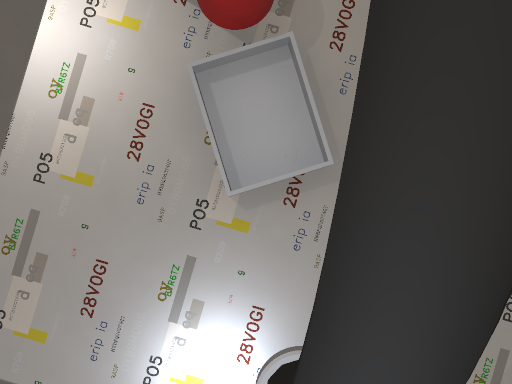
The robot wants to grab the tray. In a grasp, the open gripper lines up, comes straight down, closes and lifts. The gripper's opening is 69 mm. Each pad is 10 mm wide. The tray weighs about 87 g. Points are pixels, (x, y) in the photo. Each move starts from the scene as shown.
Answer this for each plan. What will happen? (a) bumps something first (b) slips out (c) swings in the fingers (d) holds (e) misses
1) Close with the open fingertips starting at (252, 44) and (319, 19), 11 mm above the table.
a
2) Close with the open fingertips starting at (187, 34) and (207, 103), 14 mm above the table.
a
